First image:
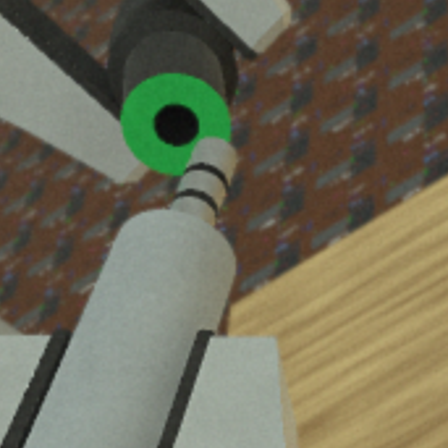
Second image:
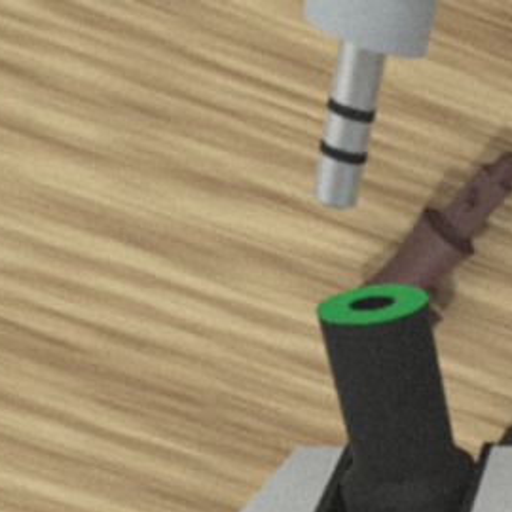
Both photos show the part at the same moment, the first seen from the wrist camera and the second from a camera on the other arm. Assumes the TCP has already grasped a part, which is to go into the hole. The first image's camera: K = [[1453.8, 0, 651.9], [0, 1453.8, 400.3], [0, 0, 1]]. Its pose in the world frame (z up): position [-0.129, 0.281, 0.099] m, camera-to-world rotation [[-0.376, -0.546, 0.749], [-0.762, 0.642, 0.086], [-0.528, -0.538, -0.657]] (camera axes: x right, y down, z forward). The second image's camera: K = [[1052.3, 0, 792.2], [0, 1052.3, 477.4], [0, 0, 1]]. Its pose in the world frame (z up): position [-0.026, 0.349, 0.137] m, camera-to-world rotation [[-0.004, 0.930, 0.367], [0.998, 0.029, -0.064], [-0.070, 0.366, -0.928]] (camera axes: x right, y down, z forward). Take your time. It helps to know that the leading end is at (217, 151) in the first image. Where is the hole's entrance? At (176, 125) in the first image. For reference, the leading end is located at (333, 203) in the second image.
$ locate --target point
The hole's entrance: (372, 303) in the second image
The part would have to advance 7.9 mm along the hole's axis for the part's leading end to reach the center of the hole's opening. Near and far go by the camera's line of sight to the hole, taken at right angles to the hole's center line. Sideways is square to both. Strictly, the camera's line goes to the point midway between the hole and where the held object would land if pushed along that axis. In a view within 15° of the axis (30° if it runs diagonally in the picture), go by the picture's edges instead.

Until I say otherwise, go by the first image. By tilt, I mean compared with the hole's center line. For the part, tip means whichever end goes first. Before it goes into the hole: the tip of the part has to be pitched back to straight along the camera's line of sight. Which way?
Away from the lens

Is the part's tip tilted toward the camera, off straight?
Yes.

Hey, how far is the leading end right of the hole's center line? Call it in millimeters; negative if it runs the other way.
3.1

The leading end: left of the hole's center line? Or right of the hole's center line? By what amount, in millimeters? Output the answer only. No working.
right, 3.1 mm

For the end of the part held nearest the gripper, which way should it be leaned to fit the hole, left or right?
right

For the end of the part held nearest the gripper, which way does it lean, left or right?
left
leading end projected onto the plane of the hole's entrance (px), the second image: (354, 295)
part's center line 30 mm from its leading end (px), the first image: (119, 405)
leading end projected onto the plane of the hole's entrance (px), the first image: (213, 122)
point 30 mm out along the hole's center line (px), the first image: (183, 255)
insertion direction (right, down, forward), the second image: [0.01, 0.86, 0.50]
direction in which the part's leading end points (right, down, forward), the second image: [-0.38, 0.80, 0.46]
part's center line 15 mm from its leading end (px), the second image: (368, 20)
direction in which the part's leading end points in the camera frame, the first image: [0.00, -0.69, 0.72]
